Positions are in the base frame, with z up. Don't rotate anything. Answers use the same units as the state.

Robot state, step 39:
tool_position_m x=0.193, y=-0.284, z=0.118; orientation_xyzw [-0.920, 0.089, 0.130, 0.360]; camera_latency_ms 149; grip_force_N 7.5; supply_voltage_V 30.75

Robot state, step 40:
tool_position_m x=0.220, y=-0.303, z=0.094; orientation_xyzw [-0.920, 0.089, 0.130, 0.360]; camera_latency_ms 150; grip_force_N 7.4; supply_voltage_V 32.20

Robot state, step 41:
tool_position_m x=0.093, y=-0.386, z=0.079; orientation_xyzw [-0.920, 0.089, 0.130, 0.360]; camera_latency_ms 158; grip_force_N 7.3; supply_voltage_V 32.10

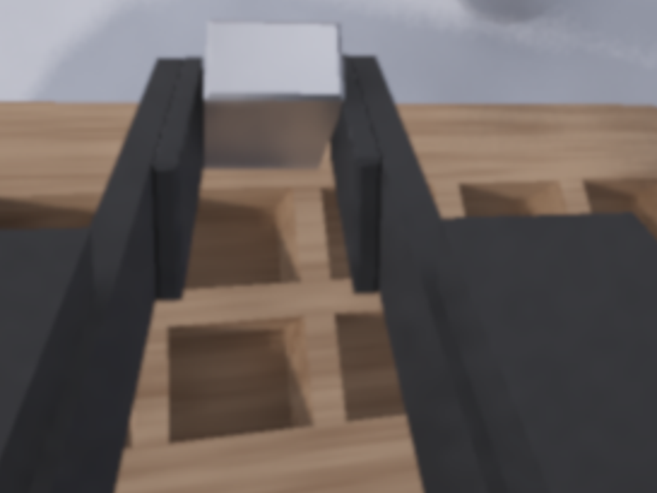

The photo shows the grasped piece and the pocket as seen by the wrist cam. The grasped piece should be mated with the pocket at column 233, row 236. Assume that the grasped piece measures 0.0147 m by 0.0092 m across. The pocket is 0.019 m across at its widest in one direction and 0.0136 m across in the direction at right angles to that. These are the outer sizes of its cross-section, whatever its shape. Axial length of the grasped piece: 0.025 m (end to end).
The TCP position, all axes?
x=0.093, y=-0.386, z=0.079
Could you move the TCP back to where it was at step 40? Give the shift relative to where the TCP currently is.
x=0.127, y=0.083, z=0.015
